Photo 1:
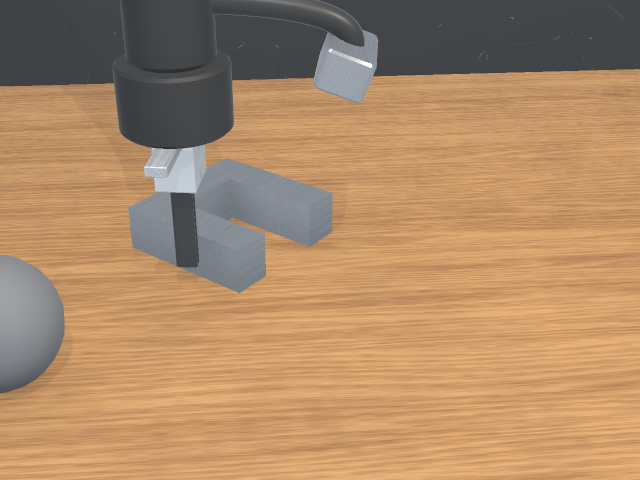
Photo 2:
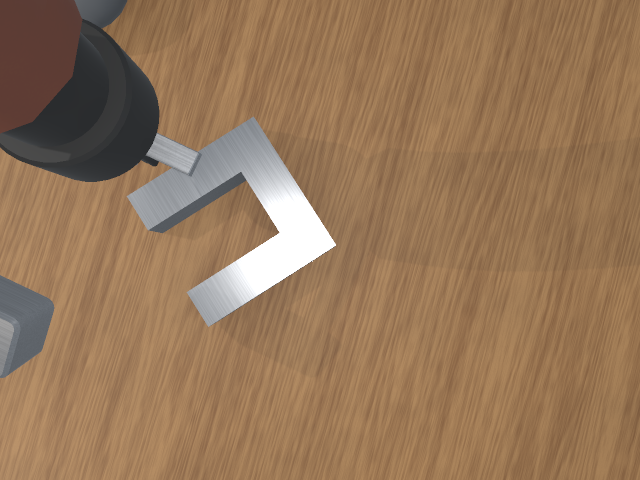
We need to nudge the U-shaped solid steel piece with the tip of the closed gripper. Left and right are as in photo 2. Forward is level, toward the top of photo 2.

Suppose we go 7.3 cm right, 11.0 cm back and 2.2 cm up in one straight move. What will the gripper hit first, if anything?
The U-shaped solid steel piece
